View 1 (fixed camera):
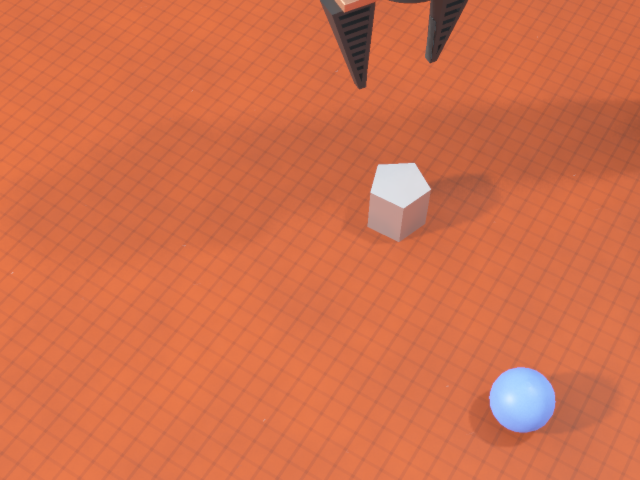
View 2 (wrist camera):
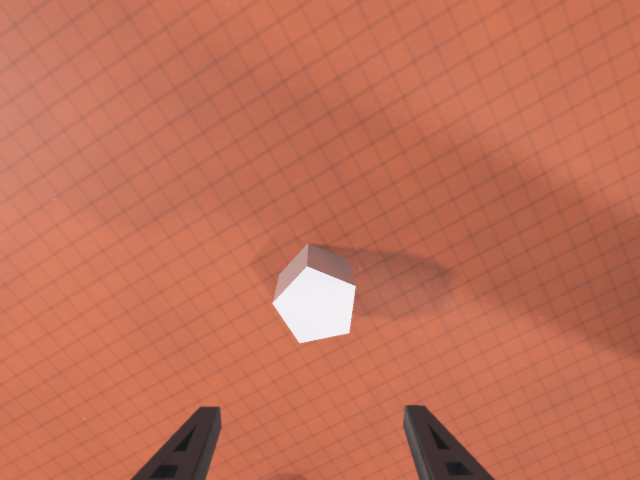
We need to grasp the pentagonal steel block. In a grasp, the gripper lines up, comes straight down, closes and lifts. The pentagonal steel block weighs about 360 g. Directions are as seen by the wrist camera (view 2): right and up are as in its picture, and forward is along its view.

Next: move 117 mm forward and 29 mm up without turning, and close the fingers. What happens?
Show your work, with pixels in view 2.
Open fingertips: [275, 267] and [357, 267]
Their height above the table: 12 mm
Way in: clear.
The fingers overlap it by 27 mm from their tips.
Width at the pads: 36 mm
Once gripped, the pads press on it about 20° from head-on.
Weight: about 360 g
Center of mass: [316, 291], 12 mm horizontally from the middle of where it's gripped
The pads can hold that.
Answer: It's held firmly, and lifts cleanly.

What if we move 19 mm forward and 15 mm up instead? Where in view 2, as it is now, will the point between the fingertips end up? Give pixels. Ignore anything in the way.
[313, 338]

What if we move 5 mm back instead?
[314, 425]

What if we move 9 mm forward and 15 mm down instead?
[313, 456]

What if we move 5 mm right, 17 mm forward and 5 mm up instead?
[331, 371]

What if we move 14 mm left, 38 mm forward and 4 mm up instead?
[275, 354]

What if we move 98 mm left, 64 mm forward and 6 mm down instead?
[83, 358]

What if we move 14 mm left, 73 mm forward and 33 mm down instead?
[284, 413]

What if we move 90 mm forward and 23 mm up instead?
[316, 284]
